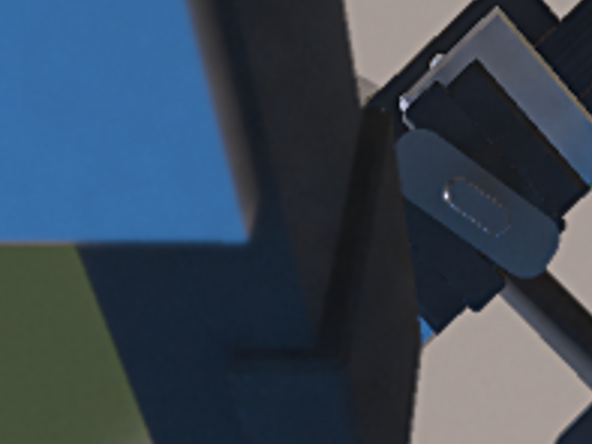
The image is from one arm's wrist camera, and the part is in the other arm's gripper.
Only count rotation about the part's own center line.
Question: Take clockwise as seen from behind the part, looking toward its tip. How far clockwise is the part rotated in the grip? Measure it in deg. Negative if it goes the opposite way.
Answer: 11
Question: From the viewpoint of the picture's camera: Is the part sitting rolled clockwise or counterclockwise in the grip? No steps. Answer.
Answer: counterclockwise
